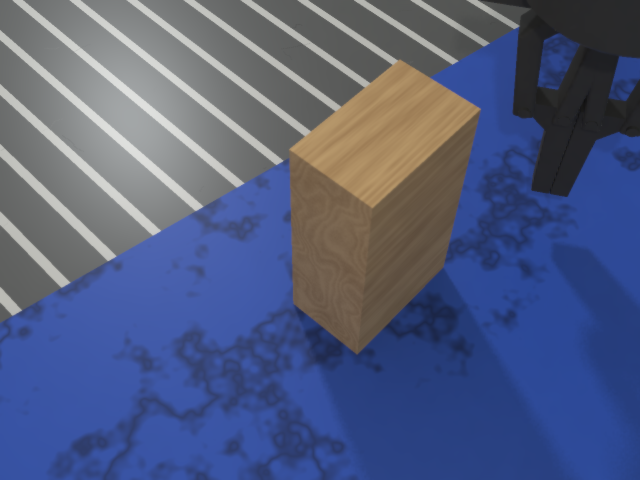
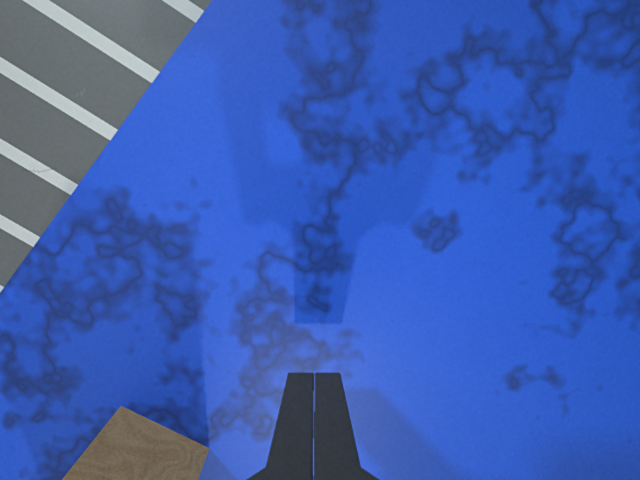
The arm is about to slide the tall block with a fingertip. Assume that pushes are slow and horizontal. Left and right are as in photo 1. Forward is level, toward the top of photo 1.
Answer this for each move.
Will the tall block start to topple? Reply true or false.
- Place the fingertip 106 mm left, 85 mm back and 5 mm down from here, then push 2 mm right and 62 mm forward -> false
